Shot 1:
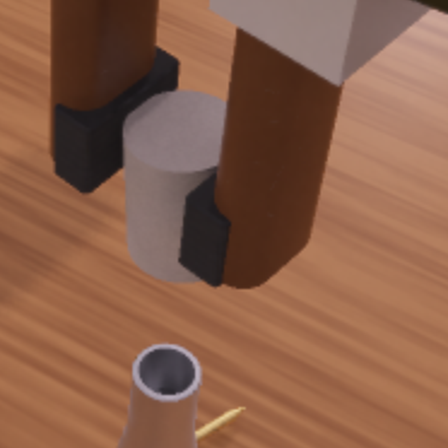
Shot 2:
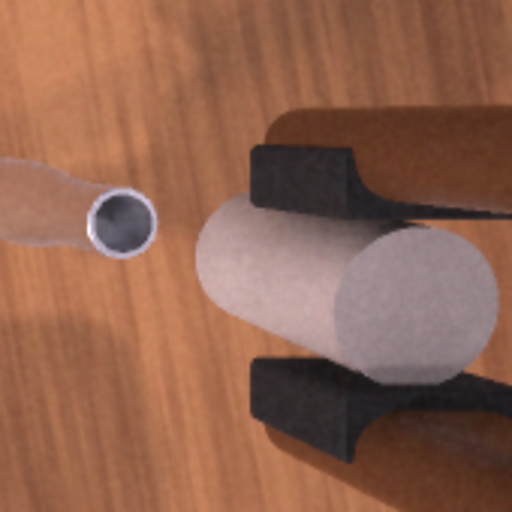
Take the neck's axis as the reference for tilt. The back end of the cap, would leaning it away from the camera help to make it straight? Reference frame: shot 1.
No

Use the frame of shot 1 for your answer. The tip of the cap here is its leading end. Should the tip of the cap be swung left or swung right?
It should be swung left.
